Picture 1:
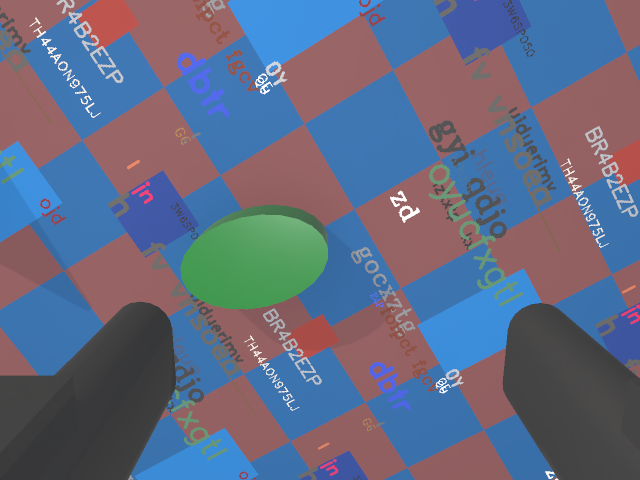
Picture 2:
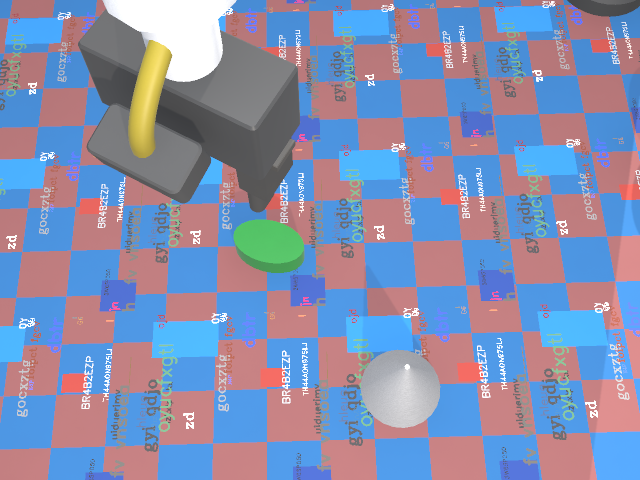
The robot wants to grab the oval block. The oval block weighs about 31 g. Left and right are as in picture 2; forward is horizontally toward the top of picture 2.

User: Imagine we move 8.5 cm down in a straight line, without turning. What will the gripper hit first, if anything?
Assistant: Nothing
